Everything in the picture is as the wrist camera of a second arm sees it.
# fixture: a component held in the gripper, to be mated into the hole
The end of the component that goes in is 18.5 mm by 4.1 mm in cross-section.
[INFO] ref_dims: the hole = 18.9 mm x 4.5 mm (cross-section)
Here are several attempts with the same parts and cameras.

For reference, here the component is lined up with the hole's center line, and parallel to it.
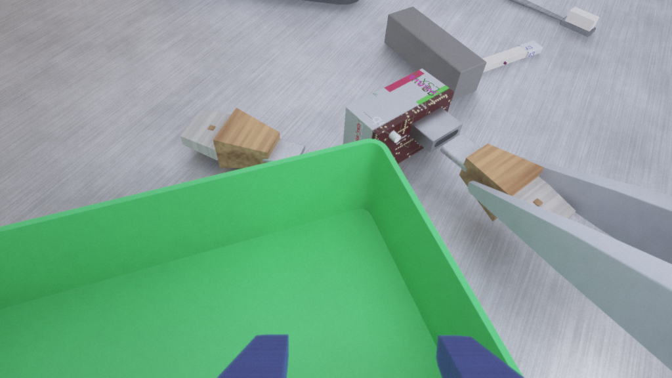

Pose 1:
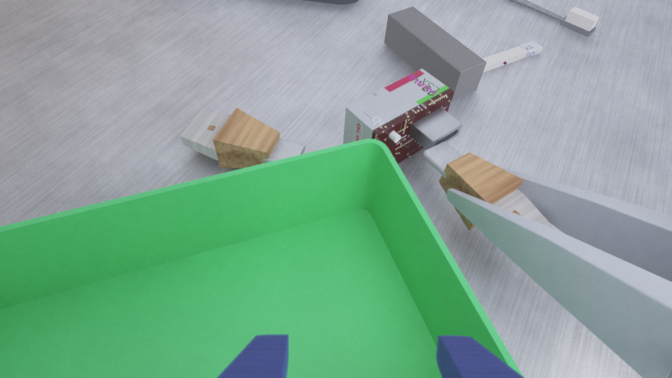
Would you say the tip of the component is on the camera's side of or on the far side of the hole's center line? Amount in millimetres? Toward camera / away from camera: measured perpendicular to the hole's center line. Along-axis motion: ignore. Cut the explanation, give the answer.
camera's side, 7.3 mm
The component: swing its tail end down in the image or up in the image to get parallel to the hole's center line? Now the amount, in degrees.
up, 3 degrees
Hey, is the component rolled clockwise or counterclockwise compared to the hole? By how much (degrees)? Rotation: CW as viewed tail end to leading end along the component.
clockwise, 6 degrees
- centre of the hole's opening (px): (446,138)
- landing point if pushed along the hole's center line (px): (432,147)
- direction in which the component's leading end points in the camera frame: [-0.58, -0.67, 0.47]

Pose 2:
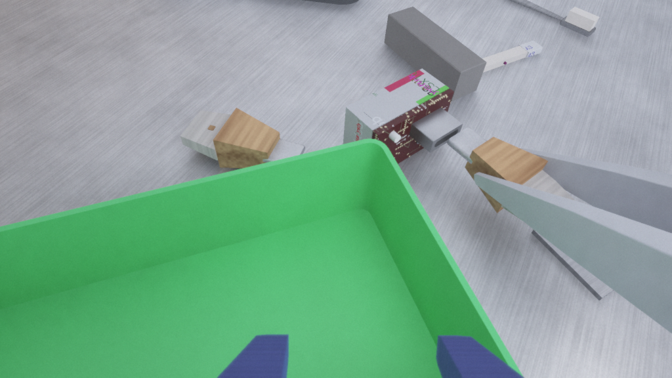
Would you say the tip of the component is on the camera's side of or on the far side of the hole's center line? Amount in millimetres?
far side, 5.6 mm
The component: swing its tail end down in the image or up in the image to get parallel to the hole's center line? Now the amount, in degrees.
up, 1 degree
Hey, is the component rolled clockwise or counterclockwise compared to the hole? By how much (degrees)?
0 degrees
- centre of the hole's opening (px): (446,138)
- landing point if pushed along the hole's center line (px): (455,133)
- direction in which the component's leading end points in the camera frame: [-0.61, -0.65, 0.45]
